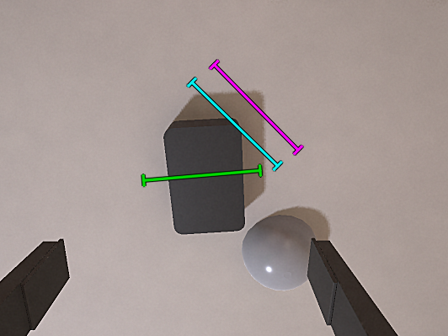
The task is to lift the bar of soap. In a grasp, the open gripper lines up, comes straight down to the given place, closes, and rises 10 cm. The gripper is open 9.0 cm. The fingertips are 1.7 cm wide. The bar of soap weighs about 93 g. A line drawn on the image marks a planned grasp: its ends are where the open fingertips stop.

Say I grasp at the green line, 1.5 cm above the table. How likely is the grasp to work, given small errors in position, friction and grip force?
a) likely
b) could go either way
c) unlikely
a
